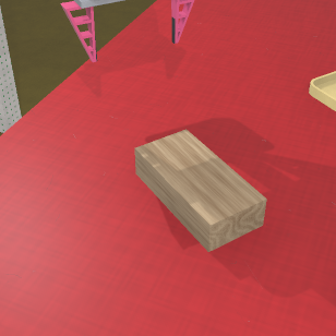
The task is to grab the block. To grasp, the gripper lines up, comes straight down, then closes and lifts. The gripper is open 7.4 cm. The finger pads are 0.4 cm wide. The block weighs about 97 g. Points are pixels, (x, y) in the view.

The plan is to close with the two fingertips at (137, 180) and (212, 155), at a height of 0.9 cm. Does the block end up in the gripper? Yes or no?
Yes
